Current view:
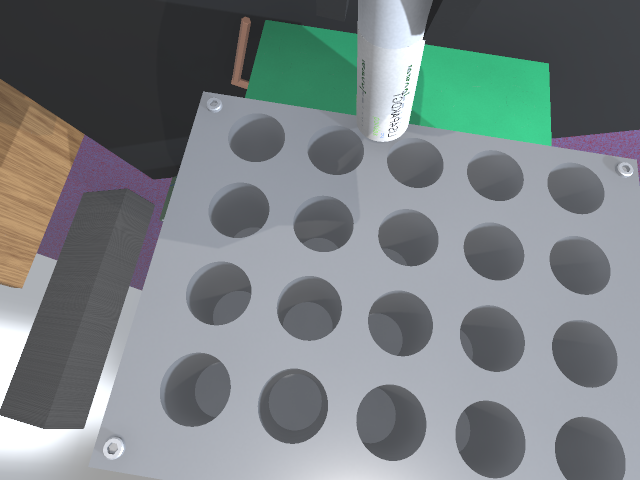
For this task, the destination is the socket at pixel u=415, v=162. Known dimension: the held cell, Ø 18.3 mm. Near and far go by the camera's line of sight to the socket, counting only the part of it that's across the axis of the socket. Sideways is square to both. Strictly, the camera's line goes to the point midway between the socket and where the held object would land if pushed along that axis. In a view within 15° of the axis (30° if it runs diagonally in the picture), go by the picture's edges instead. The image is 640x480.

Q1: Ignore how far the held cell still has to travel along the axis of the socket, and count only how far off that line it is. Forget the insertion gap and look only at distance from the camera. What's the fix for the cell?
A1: Move it toward the camera.
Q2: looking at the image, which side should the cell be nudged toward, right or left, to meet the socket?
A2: right
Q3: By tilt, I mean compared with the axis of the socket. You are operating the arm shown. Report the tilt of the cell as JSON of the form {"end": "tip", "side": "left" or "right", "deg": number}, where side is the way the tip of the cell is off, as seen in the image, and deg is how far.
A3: {"end": "tip", "side": "right", "deg": 7}
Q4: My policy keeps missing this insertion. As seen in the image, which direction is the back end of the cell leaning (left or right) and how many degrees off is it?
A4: Left, 7 degrees
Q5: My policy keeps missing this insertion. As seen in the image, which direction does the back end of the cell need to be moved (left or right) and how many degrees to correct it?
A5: Right, 7 degrees
